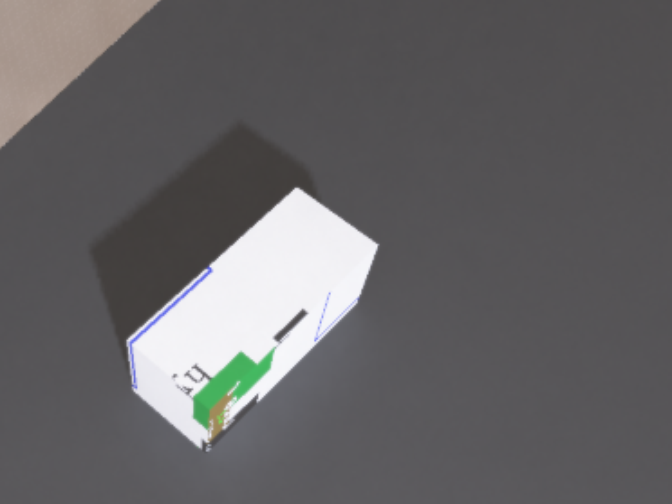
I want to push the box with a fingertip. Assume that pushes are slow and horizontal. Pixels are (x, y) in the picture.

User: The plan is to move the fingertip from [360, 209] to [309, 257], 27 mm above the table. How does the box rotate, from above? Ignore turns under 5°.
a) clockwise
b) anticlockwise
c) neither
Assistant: c
